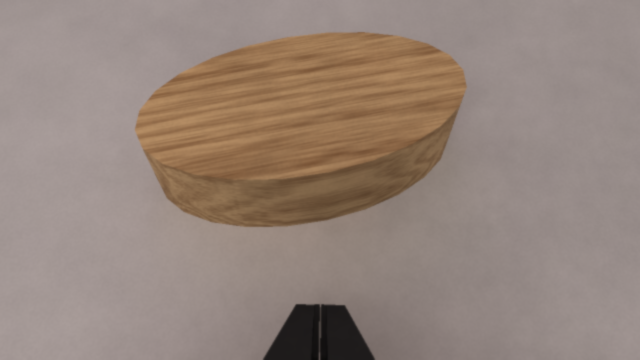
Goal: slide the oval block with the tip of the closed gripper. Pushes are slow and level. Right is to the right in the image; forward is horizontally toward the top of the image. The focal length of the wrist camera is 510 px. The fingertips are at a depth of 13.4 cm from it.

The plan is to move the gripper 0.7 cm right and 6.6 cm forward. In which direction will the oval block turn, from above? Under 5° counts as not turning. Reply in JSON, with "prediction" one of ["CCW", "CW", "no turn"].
{"prediction": "CCW"}

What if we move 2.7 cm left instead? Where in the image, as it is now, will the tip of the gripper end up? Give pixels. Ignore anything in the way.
[218, 322]

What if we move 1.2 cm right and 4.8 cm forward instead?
[357, 171]

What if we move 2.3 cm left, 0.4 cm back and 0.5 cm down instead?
[233, 342]

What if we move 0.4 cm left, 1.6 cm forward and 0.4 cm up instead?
[304, 260]

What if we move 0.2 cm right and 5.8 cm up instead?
[332, 217]
